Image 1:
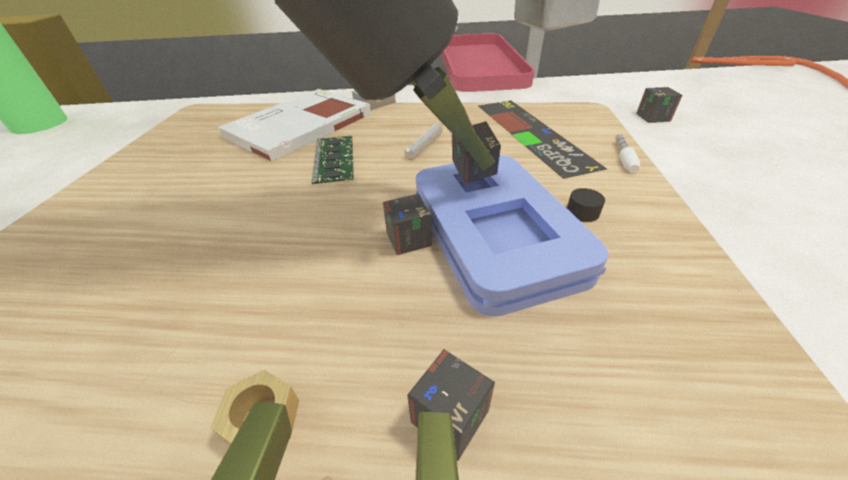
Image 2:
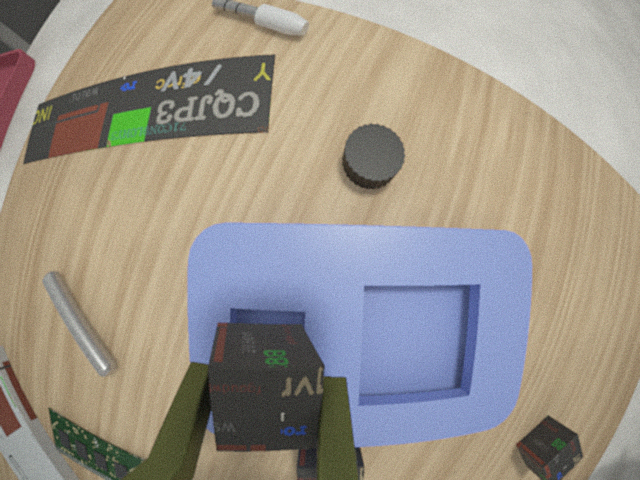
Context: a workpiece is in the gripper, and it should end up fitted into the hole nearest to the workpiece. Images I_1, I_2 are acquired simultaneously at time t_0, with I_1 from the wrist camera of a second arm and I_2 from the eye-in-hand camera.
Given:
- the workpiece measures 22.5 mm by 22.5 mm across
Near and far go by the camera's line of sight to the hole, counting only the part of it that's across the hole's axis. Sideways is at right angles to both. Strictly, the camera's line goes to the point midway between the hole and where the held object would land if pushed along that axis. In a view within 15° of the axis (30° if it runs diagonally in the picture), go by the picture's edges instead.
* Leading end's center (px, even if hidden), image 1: (474, 167)
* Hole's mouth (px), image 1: (475, 180)
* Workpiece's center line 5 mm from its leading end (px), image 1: (474, 162)
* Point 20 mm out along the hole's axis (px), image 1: (477, 152)
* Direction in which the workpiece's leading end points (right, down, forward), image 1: [0.09, 0.53, 0.84]
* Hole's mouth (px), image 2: (266, 346)
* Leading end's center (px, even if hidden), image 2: (259, 360)
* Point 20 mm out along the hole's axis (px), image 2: (252, 369)
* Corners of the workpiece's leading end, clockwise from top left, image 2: (219, 323), (299, 325), (295, 391), (222, 391)
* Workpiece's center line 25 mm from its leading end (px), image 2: (267, 413)
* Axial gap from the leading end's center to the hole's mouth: 9 mm
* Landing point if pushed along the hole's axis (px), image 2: (265, 350)
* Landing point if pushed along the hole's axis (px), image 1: (473, 180)
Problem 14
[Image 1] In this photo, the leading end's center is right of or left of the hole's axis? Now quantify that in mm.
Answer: Left, 1 mm
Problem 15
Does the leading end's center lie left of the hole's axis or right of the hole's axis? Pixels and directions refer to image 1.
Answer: Left
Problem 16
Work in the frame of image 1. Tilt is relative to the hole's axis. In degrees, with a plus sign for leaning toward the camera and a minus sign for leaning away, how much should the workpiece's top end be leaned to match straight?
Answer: -16°
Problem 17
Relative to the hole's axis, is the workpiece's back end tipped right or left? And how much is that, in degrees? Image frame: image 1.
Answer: Left, 1 degree
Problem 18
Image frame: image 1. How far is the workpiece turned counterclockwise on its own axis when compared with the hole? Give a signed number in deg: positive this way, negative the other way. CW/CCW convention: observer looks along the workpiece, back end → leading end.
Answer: -2
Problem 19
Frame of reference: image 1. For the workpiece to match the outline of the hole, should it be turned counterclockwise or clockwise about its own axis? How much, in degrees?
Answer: Counterclockwise, 2 degrees
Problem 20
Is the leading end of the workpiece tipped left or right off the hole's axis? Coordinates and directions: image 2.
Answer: Left
